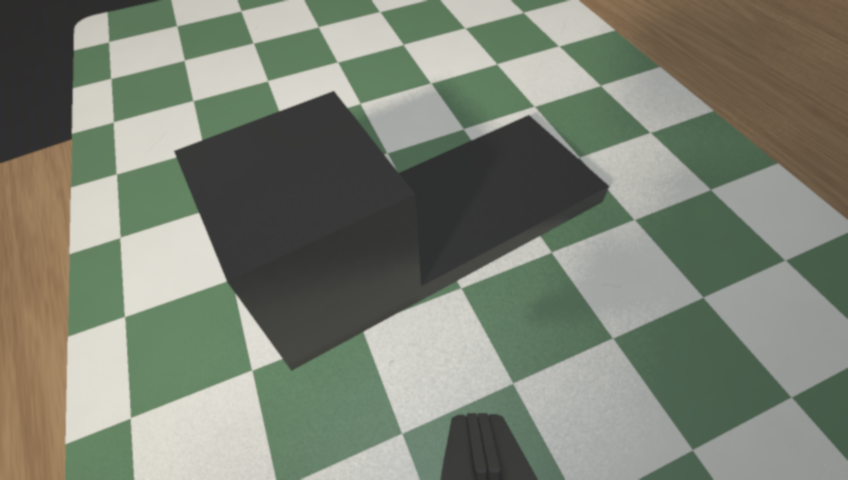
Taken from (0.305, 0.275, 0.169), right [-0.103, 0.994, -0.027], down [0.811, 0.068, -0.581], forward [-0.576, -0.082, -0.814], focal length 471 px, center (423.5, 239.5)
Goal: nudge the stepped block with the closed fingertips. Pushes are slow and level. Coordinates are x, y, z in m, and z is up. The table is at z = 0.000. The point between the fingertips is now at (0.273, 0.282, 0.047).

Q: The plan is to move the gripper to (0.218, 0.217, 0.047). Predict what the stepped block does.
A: It slides, and turns clockwise by about 20° (seen from above).

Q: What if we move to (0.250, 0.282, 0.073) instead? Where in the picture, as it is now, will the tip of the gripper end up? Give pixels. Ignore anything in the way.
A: (487, 291)

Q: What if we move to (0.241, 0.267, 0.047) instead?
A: (430, 304)

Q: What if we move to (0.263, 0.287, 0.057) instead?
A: (502, 373)

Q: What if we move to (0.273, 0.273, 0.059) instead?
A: (443, 406)

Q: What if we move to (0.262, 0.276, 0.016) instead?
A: (453, 410)

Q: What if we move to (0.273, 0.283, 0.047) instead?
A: (483, 424)
